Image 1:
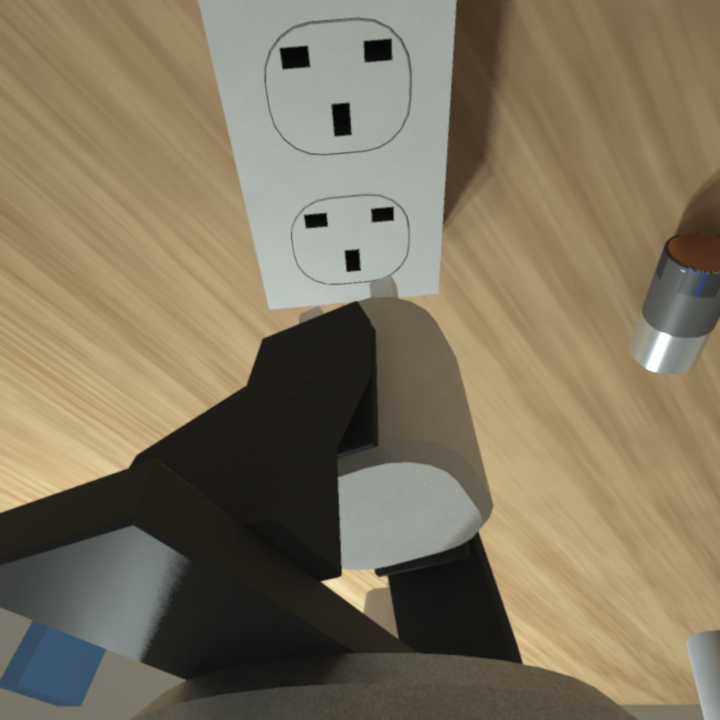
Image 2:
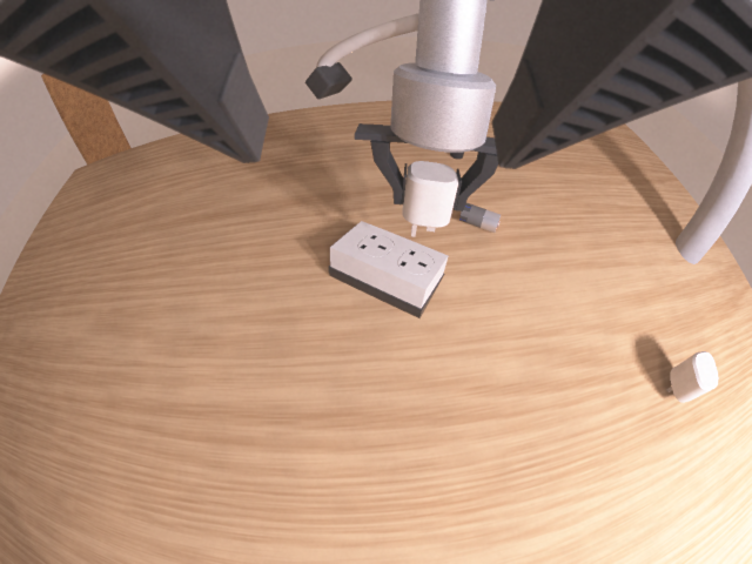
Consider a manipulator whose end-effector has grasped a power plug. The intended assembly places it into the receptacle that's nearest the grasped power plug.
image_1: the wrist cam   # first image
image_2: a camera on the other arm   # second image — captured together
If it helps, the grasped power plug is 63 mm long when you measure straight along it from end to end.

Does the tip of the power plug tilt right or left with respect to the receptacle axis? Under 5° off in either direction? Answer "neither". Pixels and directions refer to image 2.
neither
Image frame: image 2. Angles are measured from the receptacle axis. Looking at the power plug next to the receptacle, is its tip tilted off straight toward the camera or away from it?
Its tip is tilted off away from the camera.
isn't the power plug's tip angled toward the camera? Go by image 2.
no
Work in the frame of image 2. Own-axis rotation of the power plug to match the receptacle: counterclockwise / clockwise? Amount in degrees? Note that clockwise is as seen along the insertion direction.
24° clockwise
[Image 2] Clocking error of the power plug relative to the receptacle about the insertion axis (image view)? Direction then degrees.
CCW 24 deg
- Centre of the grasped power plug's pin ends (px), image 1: (362, 321)
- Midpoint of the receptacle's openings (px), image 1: (351, 242)
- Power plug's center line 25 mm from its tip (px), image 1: (367, 385)
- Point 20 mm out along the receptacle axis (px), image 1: (355, 277)
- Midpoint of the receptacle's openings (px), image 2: (415, 261)
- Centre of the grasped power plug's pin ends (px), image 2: (422, 229)
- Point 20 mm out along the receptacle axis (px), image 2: (419, 246)
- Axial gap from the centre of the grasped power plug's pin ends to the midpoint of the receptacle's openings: 41.0 mm
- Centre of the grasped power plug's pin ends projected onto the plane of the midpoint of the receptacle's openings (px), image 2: (416, 261)
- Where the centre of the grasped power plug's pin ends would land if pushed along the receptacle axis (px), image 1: (352, 242)
